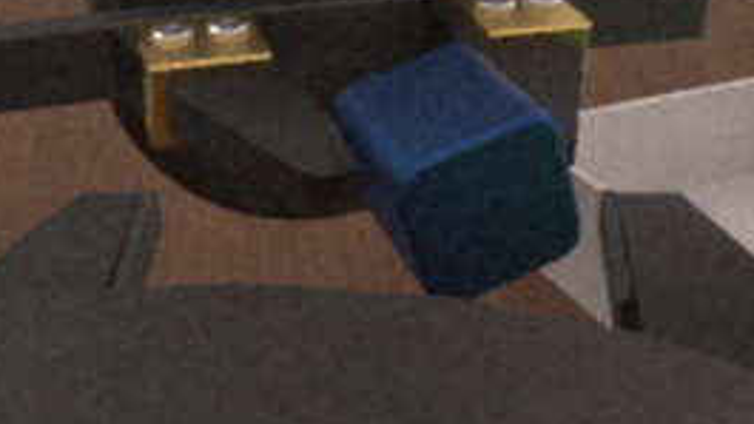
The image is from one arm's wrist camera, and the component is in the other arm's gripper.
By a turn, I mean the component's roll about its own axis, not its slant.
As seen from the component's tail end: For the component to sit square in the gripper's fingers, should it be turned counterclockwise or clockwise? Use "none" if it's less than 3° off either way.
Counterclockwise
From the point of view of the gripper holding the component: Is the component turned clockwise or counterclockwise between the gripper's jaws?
Clockwise
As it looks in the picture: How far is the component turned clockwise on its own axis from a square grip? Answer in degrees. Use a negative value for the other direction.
-18
